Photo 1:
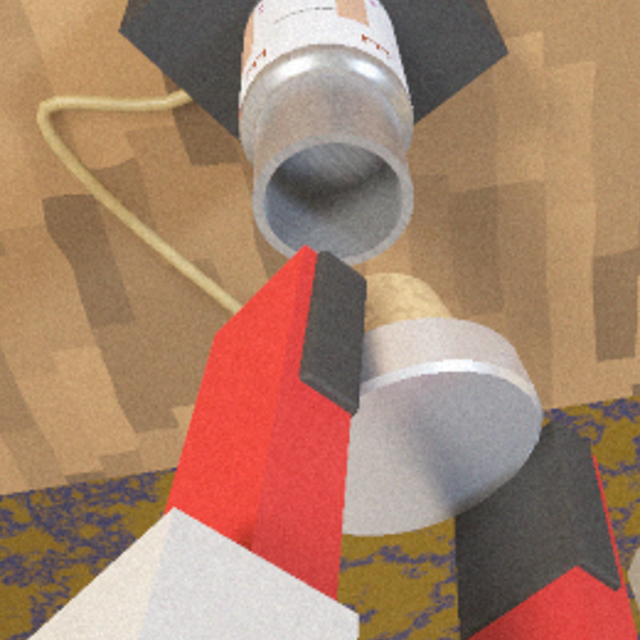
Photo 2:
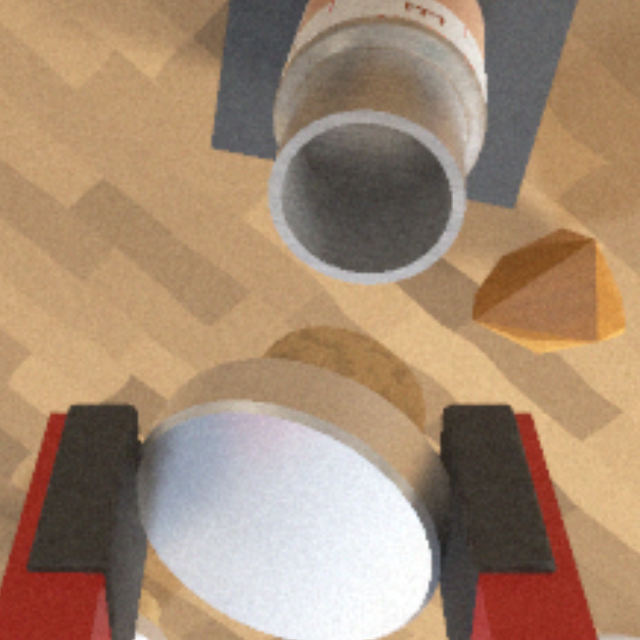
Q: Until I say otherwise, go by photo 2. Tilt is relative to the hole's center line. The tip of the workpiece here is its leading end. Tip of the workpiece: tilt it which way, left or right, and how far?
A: 11° to the left
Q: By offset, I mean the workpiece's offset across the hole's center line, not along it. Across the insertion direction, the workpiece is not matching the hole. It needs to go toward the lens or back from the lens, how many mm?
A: Toward the lens, 7 mm.
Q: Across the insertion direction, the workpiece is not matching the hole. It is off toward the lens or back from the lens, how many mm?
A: Back from the lens, 7 mm.
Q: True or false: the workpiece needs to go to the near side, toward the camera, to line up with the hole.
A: True
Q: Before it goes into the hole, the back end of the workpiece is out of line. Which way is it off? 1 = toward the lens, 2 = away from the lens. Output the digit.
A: 2
